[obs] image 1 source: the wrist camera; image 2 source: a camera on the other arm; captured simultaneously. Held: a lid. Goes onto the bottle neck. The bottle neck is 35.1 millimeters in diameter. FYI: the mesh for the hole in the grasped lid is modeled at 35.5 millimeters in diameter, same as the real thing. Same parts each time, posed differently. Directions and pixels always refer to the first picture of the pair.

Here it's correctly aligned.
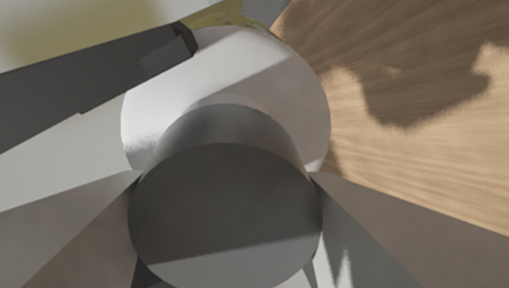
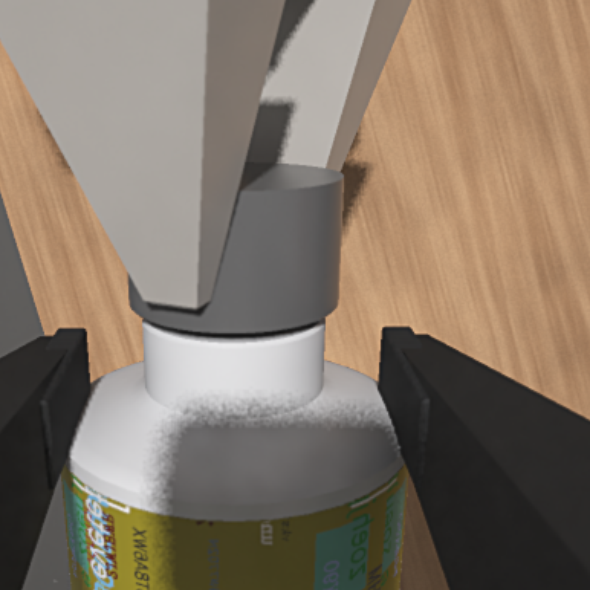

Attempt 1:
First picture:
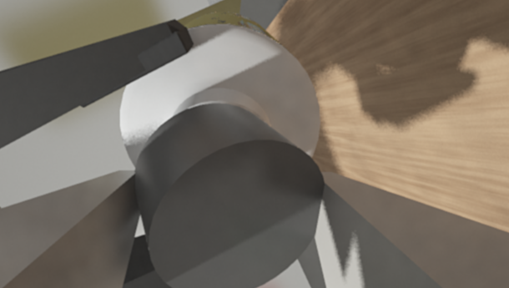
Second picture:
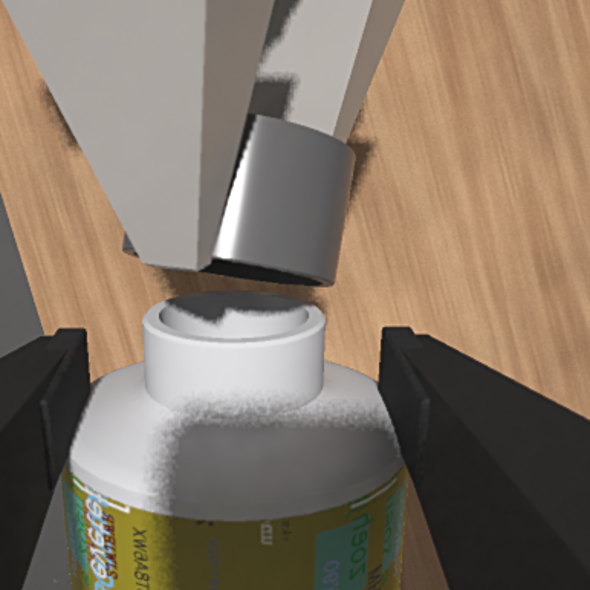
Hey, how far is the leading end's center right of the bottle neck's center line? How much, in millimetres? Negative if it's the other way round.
-2.2
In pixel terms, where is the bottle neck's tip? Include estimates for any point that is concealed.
[218, 159]
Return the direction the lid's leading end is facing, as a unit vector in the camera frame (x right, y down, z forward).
[-0.36, -0.45, 0.82]
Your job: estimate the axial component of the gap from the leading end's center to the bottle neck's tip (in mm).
9.2

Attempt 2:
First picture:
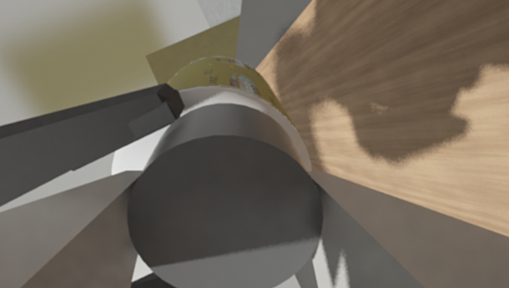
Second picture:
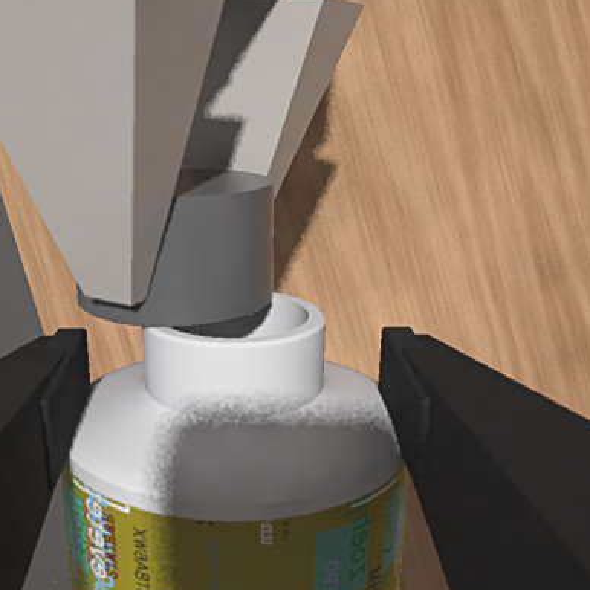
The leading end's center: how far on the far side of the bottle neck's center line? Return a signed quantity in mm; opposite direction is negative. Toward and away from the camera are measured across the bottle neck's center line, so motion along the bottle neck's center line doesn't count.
-15.8
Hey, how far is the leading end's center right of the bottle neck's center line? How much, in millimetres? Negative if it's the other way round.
3.8
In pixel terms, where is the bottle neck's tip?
[209, 222]
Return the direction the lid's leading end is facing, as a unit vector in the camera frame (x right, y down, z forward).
[0.00, -0.42, 0.91]
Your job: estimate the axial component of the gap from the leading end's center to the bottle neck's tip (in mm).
0.1

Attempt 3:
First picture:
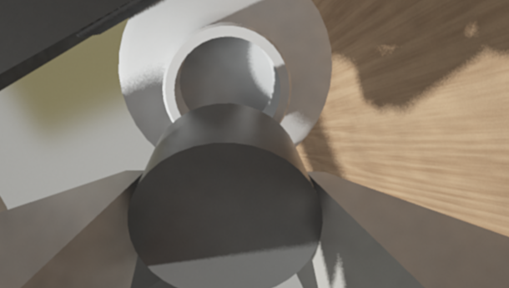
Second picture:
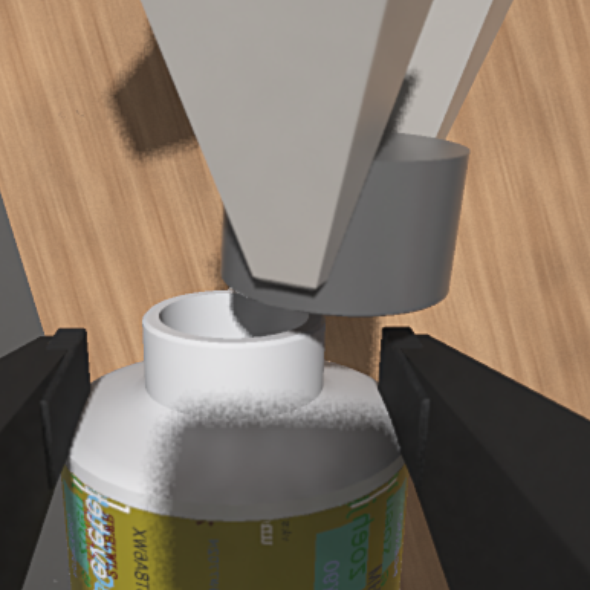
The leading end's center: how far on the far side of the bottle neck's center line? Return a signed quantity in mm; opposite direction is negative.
19.8
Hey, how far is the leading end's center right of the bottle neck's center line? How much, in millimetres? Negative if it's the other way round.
-1.7
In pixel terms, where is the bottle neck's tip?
[227, 93]
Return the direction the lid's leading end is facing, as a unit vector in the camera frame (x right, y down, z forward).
[0.00, -0.47, 0.88]
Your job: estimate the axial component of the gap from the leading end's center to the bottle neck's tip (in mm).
9.3

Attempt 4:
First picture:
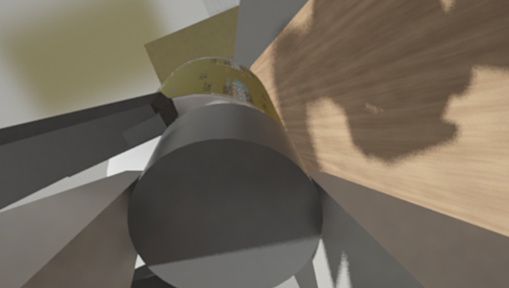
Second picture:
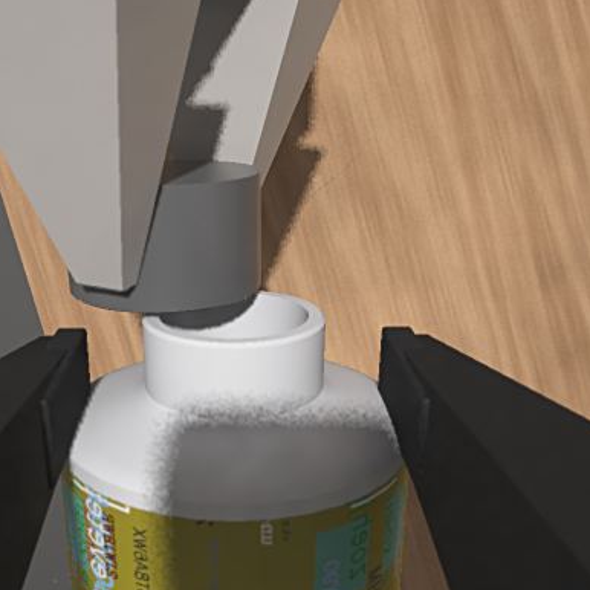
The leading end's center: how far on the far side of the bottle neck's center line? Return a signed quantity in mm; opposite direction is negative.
-19.8
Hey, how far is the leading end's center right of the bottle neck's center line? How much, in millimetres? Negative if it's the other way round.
6.0
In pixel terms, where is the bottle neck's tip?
[200, 228]
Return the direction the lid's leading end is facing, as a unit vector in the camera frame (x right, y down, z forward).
[0.00, -0.45, 0.90]
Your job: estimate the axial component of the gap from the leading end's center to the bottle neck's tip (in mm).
1.6

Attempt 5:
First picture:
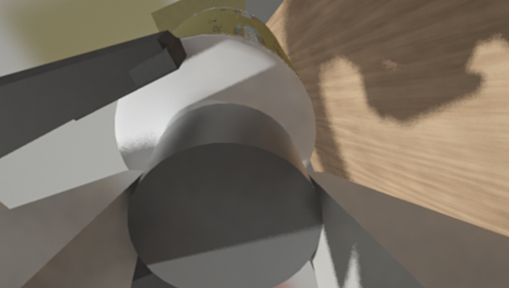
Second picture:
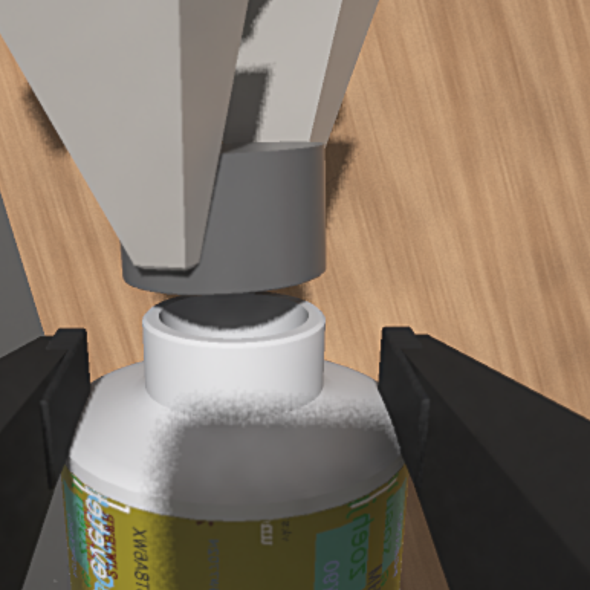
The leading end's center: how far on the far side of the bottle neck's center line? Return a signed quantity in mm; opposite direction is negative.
-4.5
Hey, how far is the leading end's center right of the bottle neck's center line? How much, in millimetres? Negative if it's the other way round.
4.1
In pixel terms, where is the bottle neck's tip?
[211, 173]
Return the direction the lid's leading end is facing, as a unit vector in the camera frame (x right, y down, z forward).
[0.00, -0.47, 0.88]
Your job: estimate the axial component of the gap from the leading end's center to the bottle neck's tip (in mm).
6.8
